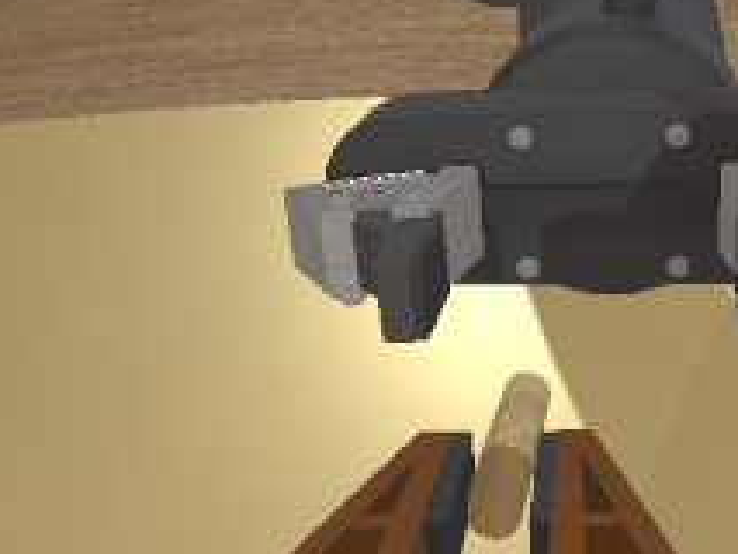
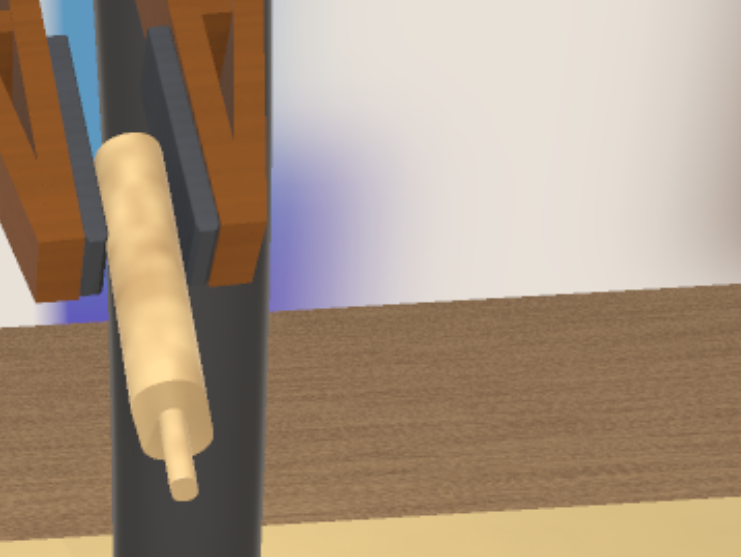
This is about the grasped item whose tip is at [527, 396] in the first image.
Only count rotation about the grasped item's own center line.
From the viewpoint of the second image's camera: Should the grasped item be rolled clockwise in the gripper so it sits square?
yes
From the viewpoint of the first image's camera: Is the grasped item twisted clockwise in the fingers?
yes
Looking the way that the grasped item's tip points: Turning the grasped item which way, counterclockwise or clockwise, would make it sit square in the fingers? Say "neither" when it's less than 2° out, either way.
counterclockwise
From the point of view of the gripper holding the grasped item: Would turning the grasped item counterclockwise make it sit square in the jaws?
yes
